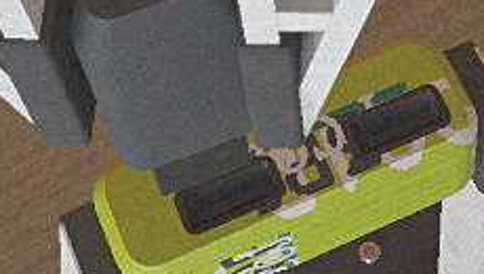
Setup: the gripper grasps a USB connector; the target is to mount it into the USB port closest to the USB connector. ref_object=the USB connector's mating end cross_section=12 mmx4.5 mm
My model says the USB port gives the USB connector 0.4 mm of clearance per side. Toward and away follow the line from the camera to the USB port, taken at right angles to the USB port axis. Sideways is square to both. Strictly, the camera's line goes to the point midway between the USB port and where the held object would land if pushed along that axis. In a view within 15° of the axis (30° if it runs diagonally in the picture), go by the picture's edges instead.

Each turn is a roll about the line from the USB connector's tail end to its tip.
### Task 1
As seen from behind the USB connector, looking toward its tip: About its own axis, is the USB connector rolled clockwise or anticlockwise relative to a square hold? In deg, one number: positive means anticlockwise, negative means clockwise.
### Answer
24

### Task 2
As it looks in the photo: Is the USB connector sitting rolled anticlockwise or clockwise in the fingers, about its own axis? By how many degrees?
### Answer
Anticlockwise, 24 degrees

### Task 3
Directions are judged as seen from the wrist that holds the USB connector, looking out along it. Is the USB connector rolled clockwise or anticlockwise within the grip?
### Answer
Anticlockwise
